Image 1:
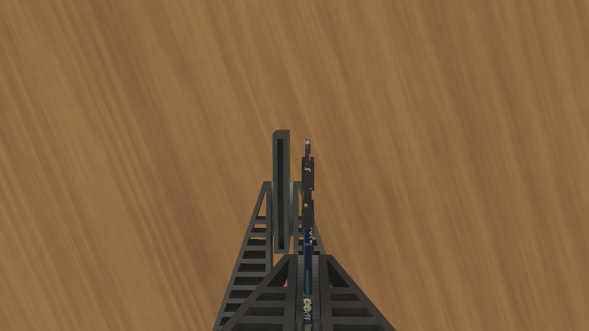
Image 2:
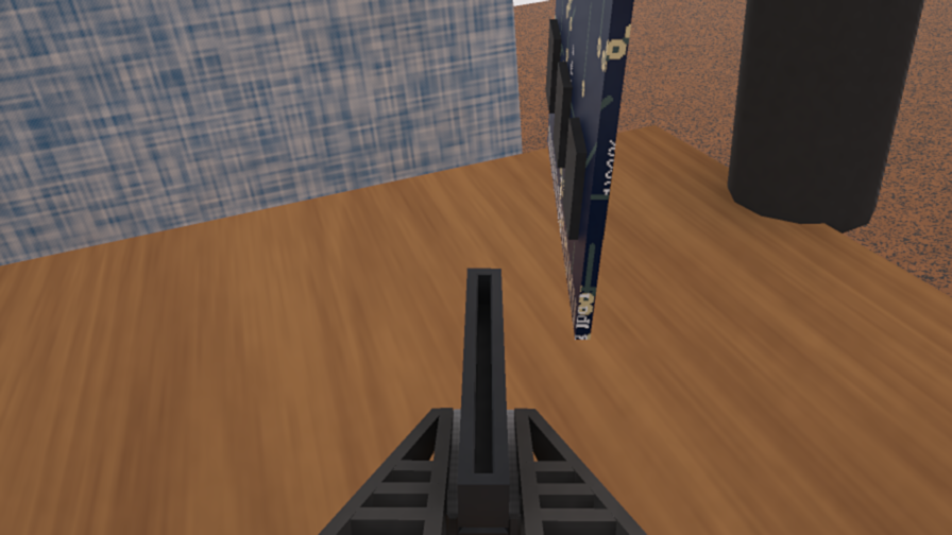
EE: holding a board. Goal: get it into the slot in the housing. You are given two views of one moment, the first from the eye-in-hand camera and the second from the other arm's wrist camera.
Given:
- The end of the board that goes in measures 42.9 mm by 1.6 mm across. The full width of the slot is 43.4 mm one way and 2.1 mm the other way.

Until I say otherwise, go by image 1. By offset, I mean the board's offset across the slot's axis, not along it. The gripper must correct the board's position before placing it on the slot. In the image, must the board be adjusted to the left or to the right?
To the left
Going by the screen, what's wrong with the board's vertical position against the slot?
It's high
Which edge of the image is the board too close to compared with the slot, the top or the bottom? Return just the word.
top
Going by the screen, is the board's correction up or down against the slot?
The correction is down on the screen.
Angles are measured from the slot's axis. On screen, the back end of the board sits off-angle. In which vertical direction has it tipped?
Down
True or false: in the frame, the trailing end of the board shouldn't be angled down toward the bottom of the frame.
True
